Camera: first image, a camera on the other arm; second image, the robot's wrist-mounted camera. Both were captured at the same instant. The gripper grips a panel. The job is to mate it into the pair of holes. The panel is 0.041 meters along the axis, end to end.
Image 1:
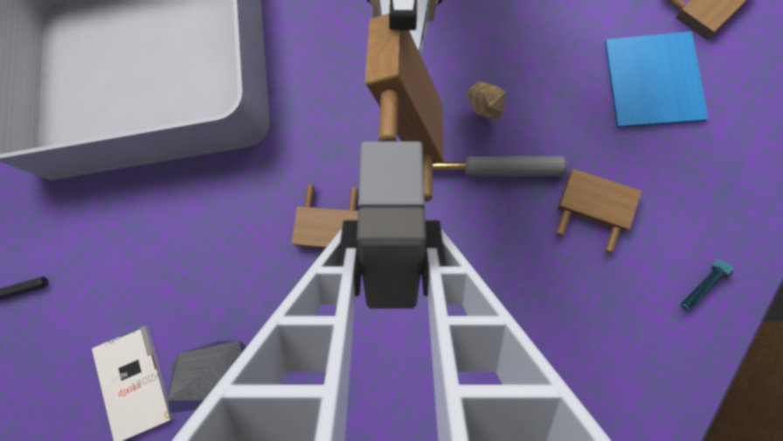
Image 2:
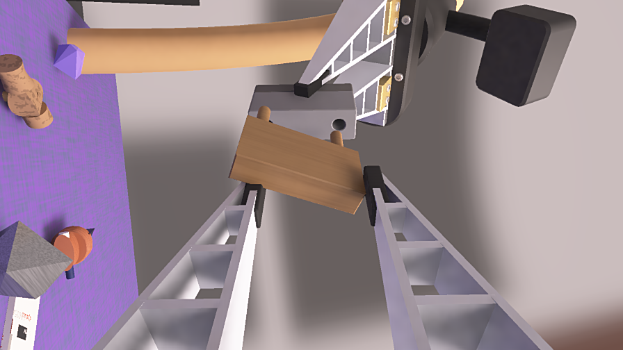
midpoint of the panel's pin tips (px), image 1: [408, 173]
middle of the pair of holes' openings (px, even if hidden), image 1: [391, 191]
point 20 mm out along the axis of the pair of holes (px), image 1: [391, 132]
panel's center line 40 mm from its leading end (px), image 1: [409, 67]
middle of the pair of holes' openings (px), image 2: [302, 125]
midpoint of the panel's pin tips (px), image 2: [300, 123]
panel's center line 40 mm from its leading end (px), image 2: [298, 184]
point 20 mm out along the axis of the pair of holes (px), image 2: [301, 152]
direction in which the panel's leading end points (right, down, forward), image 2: [0.00, -0.58, 0.81]
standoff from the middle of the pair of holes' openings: 6.1 mm
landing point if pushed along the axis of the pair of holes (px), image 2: [301, 115]
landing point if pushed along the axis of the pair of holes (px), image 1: [408, 192]
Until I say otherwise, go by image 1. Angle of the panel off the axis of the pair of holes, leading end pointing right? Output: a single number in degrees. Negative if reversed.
-2
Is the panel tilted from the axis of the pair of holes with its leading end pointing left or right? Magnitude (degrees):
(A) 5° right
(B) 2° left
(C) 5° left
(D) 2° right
B
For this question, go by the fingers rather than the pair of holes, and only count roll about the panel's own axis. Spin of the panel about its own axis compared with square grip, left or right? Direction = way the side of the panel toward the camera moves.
left
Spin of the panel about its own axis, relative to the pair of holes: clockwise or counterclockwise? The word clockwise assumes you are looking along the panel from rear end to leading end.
clockwise
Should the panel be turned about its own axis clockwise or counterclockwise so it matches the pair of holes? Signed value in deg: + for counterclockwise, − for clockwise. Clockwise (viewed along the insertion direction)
22
